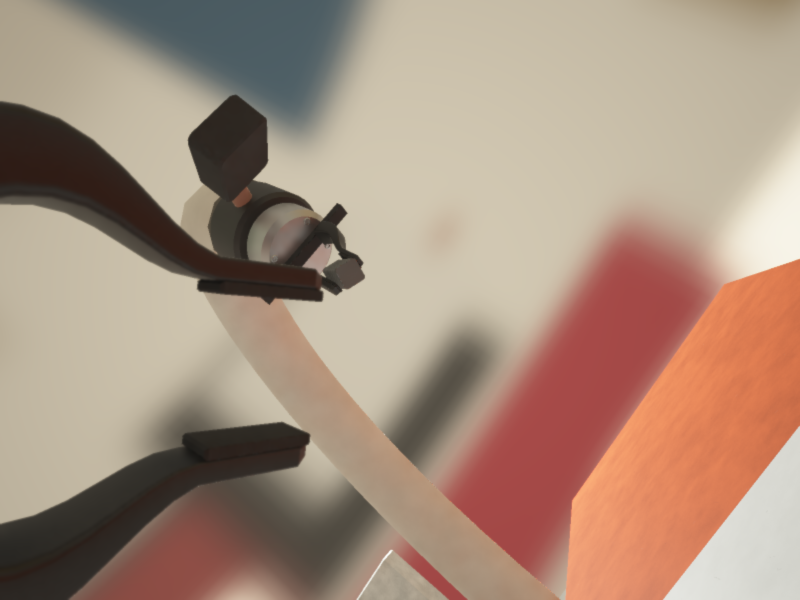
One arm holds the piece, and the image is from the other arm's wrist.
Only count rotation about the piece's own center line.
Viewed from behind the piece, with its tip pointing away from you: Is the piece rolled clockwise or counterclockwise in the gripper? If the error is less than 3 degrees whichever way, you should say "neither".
Counterclockwise
